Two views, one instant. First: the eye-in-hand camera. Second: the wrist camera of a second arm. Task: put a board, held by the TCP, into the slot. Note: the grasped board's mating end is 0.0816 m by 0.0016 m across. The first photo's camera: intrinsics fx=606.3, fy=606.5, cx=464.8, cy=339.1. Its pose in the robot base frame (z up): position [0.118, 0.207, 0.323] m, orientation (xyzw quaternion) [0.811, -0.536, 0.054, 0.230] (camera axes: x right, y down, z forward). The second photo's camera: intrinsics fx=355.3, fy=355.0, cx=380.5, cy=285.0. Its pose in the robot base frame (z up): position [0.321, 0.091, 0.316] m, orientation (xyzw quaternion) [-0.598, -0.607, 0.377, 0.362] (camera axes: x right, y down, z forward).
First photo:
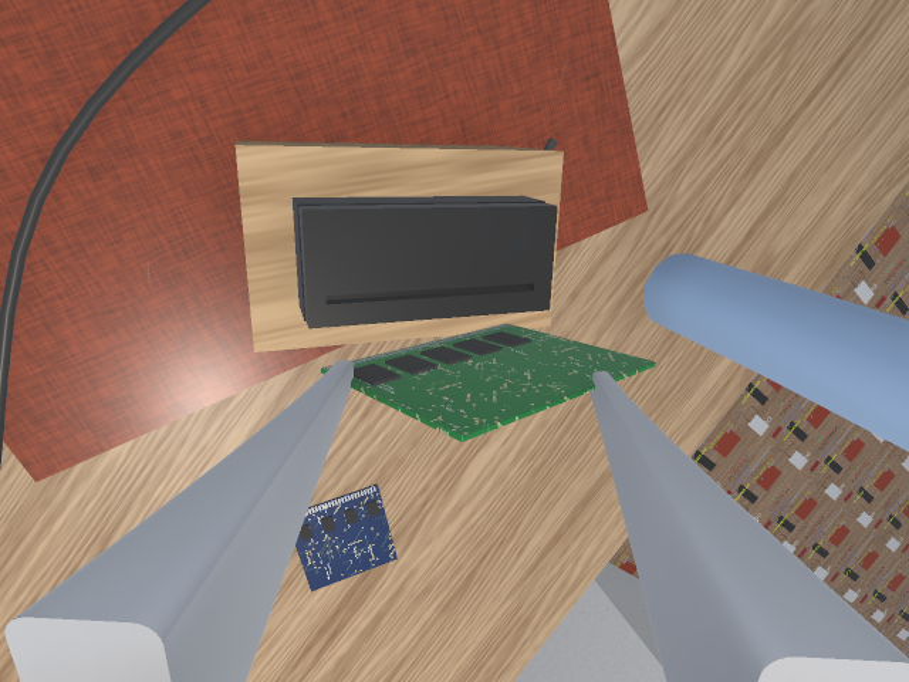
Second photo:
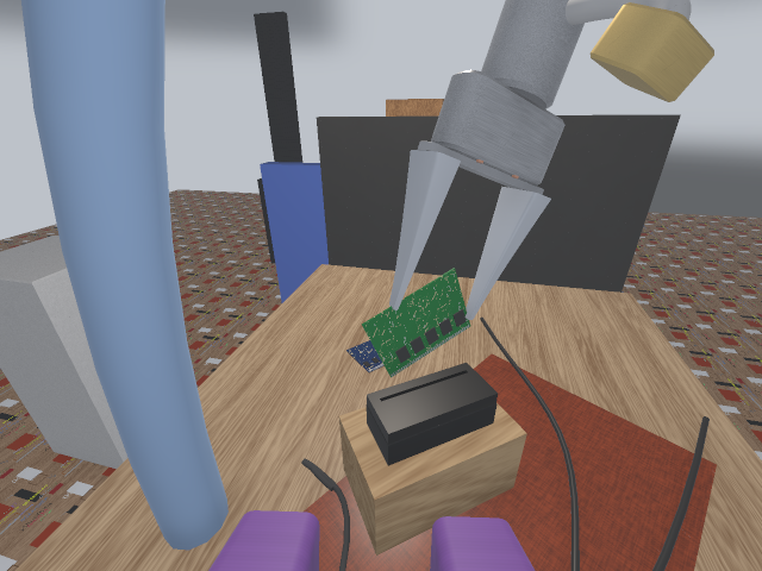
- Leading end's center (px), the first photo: (424, 344)
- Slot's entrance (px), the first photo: (436, 293)
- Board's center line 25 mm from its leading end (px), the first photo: (472, 361)
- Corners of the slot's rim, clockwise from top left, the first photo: (326, 295), (533, 283), (533, 291), (327, 304)
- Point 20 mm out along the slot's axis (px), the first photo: (452, 307)
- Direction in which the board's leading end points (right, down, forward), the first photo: [-0.66, -0.20, 0.72]
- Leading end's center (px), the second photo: (431, 351)
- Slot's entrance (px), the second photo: (426, 384)
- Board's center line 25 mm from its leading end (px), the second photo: (423, 332)
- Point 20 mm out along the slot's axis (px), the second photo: (427, 366)
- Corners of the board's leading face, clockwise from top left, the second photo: (392, 375), (468, 326), (469, 327), (393, 376)
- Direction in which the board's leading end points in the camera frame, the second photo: [0.33, 0.73, 0.60]
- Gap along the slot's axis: 23.1 mm
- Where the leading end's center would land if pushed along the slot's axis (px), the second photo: (429, 372)
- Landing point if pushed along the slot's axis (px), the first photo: (408, 325)

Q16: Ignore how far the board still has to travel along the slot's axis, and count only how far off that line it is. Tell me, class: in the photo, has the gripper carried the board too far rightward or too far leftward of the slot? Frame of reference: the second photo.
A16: It has carried it too far rightward.

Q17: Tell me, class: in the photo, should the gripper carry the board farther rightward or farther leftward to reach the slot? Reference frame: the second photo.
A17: It should carry it farther leftward.

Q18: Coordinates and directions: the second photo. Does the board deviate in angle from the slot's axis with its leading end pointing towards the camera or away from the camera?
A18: Away

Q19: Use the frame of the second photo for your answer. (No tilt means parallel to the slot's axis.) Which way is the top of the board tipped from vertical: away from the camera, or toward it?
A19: toward

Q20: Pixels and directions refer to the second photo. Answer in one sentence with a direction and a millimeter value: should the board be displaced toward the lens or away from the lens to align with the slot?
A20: It should be displaced 16.2 mm toward the lens.

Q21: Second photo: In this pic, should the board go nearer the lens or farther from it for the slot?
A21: Nearer

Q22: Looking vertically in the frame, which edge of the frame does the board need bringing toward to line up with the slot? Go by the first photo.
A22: The top edge

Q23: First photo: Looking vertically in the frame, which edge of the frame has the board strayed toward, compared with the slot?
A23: The bottom edge
